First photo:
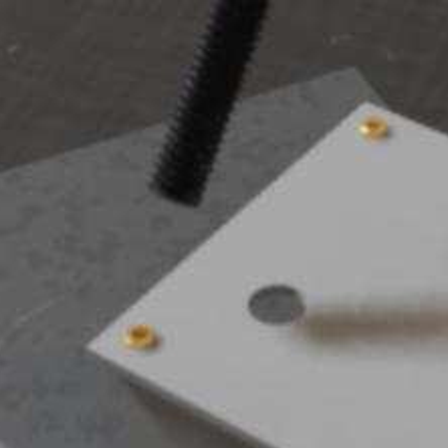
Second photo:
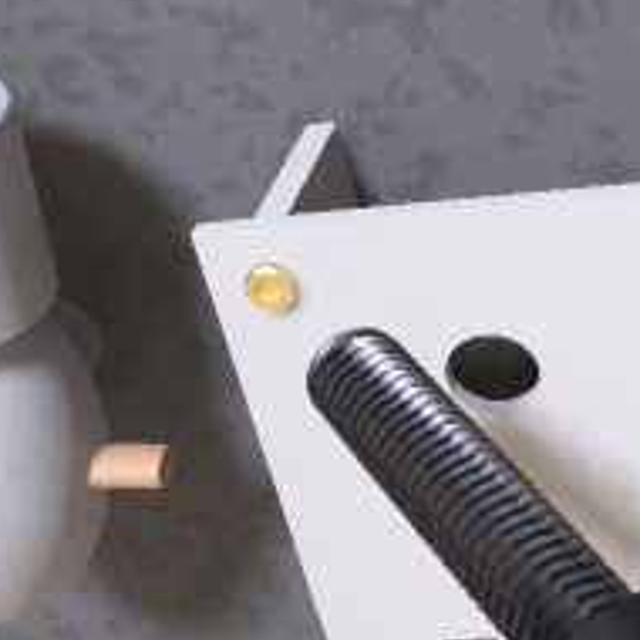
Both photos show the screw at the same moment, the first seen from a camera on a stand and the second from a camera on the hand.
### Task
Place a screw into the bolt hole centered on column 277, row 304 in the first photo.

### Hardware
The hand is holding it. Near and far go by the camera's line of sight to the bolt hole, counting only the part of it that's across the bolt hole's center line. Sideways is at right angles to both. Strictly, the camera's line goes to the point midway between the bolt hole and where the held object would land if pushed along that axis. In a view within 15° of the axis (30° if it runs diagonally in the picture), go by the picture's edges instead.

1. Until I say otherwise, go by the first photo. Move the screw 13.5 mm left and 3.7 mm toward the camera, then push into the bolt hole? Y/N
No. That move goes the wrong way. Swing the screw's back end 24.1° left and 25.6° toward the camera, pivoting on its tip. Shift the screw 13.5 mm right and 3.7 mm toward the camera. Then push it straight in.
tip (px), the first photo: (173, 197)
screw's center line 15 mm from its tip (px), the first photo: (211, 90)
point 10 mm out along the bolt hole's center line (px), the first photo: (275, 250)
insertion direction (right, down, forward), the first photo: [0.04, 0.61, 0.79]
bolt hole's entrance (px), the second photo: (493, 374)
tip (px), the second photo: (354, 370)
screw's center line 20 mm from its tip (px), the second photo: (471, 504)
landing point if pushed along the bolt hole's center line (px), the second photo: (396, 259)
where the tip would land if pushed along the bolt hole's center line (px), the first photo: (182, 293)
